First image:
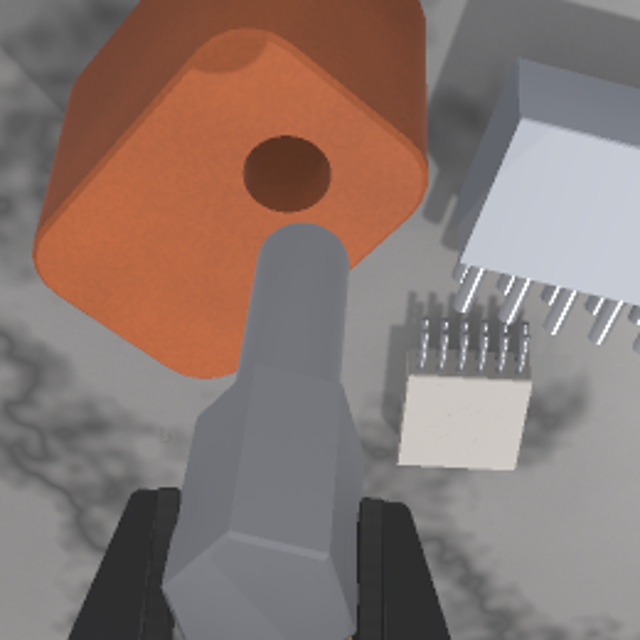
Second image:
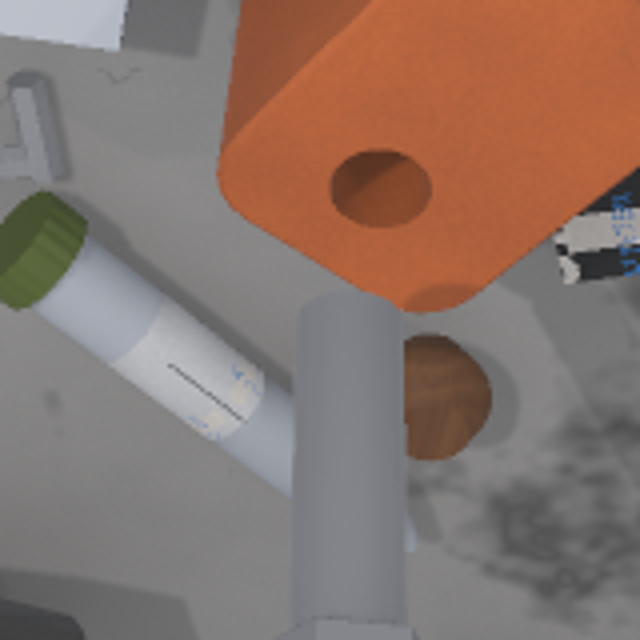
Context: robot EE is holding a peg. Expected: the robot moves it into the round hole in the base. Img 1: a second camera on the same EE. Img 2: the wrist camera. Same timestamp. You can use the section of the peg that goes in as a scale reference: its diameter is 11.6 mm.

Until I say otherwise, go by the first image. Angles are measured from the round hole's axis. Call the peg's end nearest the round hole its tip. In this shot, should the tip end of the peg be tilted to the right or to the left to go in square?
It should be tilted to the left.
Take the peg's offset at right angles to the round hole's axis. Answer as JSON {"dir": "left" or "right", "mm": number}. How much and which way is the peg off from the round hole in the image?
{"dir": "right", "mm": 3.0}
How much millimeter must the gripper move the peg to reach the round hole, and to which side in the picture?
3.0 mm to the left
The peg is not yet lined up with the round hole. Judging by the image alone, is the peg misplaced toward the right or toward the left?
Toward the right
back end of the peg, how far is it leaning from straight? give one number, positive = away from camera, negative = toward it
-11°
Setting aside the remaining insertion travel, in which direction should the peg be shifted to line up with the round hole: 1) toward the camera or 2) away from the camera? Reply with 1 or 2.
2
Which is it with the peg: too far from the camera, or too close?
Too close to the camera, 1.8 mm.
